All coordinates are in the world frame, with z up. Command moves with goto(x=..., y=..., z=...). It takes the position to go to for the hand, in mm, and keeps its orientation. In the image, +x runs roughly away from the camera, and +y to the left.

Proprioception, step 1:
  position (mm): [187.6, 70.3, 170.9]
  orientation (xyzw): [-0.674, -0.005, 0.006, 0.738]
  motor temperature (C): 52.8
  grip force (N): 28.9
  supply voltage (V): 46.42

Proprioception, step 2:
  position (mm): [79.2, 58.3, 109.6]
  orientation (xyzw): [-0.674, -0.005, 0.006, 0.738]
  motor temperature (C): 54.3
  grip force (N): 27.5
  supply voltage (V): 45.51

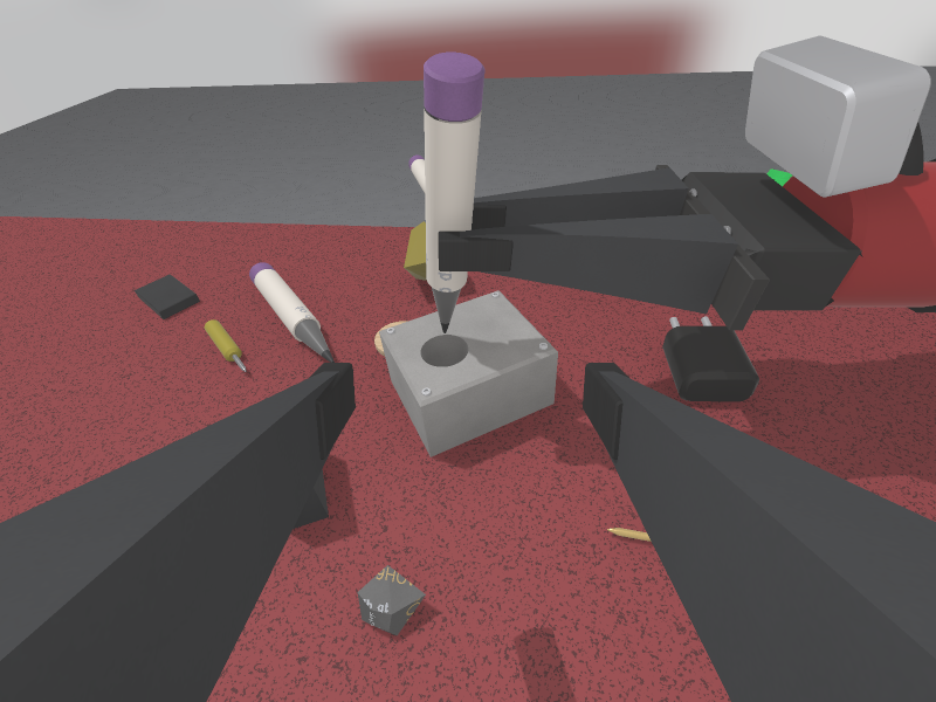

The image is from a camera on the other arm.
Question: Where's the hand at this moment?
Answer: [79.2, 58.3, 109.6]

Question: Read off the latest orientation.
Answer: [-0.674, -0.005, 0.006, 0.738]

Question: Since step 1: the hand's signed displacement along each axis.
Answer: [-108.4, -12.0, -61.3]

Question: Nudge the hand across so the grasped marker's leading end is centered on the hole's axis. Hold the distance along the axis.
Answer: goto(x=66.8, y=58.4, z=109.6)
